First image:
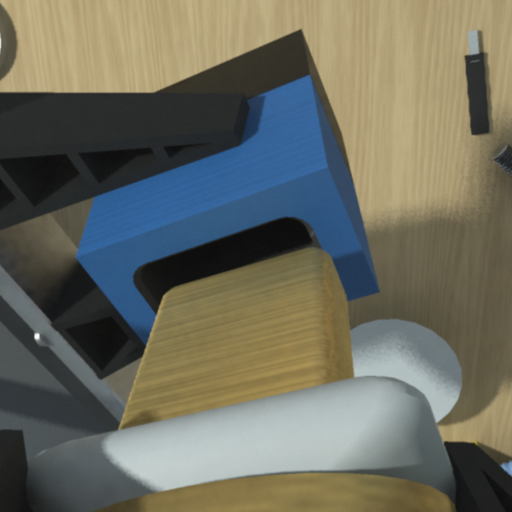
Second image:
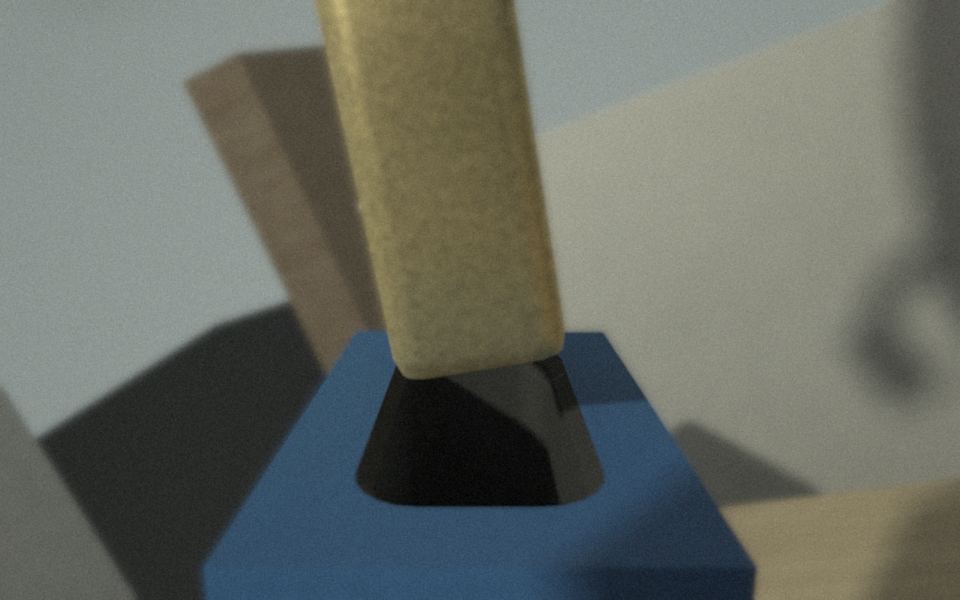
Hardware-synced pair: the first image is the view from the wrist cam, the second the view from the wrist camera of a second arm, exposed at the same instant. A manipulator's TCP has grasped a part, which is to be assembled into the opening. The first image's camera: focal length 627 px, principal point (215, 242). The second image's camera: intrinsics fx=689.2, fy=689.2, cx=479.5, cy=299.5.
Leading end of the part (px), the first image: (253, 295)
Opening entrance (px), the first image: (229, 274)
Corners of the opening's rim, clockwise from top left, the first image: (132, 273), (299, 216), (328, 276), (169, 324)
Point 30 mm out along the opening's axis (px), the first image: (225, 442)
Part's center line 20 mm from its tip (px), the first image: (241, 390)
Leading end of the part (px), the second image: (484, 315)
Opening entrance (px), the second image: (480, 404)
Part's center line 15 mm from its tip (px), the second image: (448, 123)
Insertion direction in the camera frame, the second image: [0.00, 0.97, 0.22]
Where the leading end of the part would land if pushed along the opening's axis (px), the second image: (484, 386)
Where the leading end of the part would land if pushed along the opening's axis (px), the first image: (252, 269)
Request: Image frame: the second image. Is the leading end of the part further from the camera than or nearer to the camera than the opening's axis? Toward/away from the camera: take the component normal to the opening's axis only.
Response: Further
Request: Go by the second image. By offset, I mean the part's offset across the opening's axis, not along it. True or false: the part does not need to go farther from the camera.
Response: True
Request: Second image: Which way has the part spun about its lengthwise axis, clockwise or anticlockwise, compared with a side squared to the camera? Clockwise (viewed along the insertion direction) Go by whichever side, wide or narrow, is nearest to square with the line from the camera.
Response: Clockwise
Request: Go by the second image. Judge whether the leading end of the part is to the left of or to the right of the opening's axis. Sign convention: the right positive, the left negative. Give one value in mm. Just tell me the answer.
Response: 0.3
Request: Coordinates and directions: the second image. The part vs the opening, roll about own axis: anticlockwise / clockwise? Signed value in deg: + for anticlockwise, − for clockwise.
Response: -1
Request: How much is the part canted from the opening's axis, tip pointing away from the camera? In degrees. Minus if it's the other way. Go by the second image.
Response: 1
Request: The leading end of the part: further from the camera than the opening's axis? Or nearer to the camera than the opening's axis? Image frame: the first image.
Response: Nearer
